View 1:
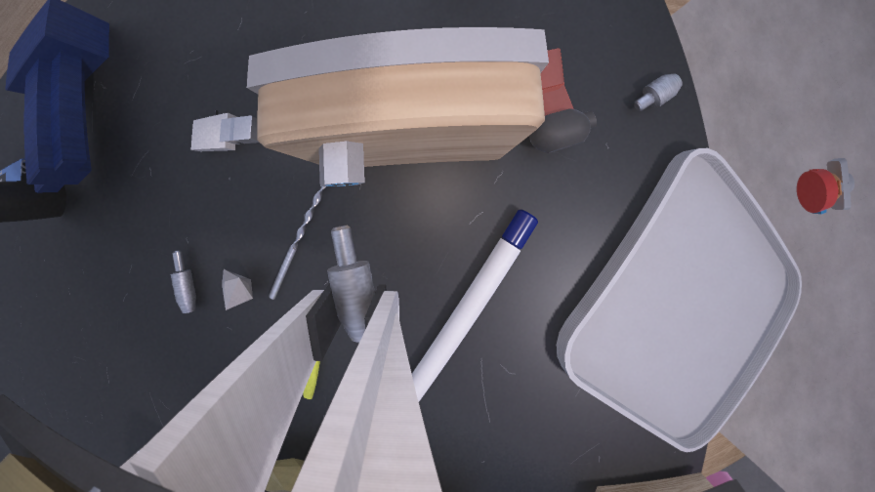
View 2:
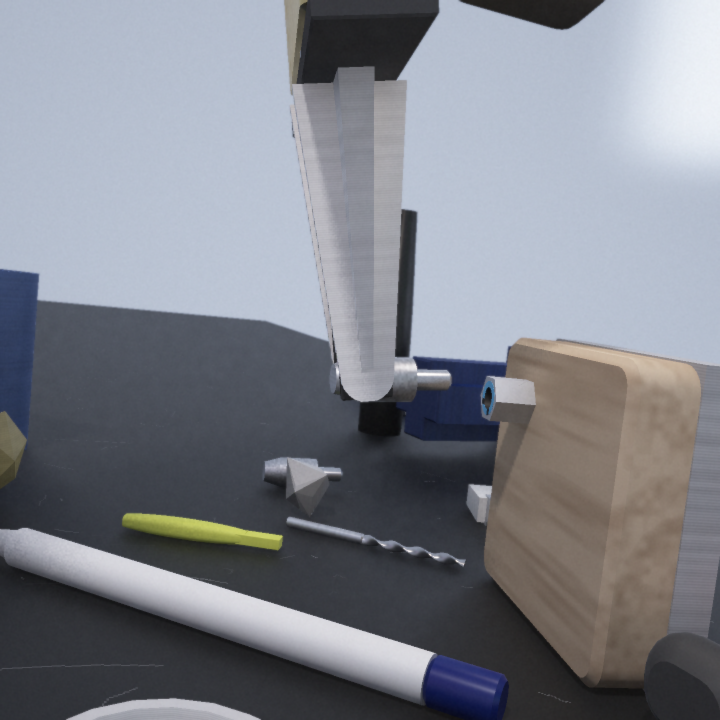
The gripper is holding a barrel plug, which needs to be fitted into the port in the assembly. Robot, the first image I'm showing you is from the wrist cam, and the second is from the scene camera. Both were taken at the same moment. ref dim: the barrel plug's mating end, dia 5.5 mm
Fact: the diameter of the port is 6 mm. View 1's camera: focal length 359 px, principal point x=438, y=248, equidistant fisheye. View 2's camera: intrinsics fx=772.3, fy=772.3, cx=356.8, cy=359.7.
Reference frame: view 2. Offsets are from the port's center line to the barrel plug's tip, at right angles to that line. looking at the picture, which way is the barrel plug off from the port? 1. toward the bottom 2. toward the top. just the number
2

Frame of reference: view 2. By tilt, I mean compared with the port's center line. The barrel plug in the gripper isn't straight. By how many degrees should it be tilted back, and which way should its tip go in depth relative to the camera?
5.9°, tip toward the camera

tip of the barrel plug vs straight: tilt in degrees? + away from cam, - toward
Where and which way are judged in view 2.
+5.9°

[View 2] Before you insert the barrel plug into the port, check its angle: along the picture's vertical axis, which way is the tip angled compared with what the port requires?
Up

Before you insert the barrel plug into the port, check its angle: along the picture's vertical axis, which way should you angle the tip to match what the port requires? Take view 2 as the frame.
Down

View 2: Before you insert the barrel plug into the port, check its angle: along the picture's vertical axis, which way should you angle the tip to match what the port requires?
Down
